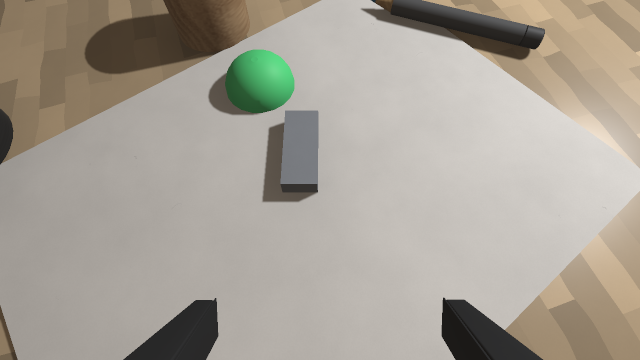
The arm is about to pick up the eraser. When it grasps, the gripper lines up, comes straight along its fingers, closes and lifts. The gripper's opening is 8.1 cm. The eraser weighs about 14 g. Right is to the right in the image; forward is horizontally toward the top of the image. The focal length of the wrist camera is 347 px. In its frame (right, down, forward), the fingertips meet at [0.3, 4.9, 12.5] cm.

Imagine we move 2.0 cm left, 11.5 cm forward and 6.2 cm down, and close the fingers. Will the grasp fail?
No
